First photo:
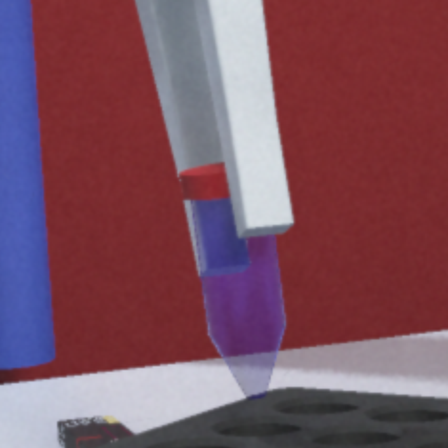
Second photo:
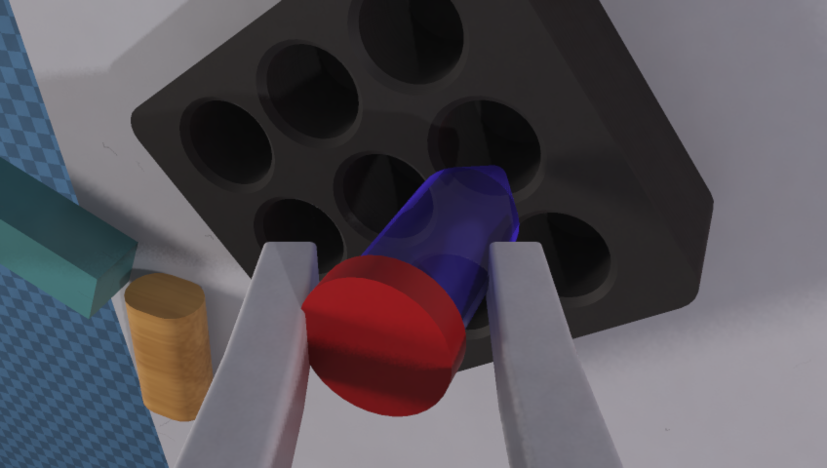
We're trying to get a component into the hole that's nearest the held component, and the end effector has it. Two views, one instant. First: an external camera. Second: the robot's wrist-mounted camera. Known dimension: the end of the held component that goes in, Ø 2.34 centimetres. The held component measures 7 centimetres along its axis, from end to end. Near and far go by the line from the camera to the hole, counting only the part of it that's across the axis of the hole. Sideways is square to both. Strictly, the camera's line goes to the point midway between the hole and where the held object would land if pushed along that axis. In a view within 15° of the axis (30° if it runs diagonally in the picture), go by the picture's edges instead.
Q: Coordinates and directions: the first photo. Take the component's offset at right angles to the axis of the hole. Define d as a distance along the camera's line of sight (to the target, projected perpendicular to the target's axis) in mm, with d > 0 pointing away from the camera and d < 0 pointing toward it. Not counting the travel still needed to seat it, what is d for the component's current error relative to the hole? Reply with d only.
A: 4.8
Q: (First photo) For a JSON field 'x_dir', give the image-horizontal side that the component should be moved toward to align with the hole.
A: right
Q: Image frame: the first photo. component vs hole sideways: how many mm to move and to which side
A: 0.7 mm, right
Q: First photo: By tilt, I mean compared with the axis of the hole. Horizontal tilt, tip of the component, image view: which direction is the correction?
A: Left
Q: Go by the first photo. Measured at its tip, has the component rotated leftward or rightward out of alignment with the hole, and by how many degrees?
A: Rightward, 5°
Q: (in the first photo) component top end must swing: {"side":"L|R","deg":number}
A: {"side":"R","deg":5}
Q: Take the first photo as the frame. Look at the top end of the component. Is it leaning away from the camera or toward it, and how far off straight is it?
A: Toward the camera, 2 degrees
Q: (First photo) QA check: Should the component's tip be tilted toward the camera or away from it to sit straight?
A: The tip should be tilted 2° toward the camera.
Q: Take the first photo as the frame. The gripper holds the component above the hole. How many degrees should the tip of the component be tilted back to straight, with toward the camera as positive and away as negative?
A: +2°
